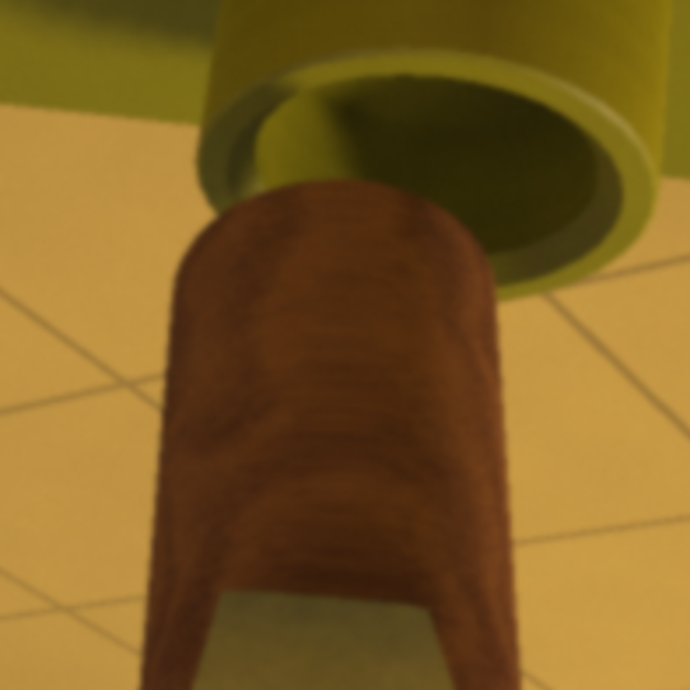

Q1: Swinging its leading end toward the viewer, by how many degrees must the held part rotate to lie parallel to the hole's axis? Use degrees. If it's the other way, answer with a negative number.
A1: 18
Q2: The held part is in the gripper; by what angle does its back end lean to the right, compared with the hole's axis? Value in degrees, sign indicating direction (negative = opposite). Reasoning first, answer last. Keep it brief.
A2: Leading end at (332, 304)
20 mm back along its center line: (330, 496)
If it were straight, that would be at (301, 541)
The difference has a component of 24.4 px to the right
At about 13.98 px/mm, that's 24.4 / 13.98 = 1.7 mm
Its back end leans asin(1.7 / 20) = 5° that way, so its leading end points to the left
Answer: 5
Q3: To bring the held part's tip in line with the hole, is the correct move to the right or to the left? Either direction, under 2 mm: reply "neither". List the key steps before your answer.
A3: Leading end at (332, 304), hole at (421, 191)
Gap along the axis ≈ 11.3 mm
Pushed straight in, it lands at (348, 180)
Its miss has a component of 73.8 px to the left
Scale that way ≈ 12.78 px/mm
Offset = 73.8 / 12.78 = 5.8 mm
Answer: right
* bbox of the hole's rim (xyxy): [252, 90, 596, 278]
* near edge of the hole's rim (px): (436, 92)
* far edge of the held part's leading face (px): (324, 417)
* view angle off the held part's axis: 42°
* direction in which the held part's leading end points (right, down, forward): [0.09, -0.73, 0.68]
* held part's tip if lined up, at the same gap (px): (407, 316)
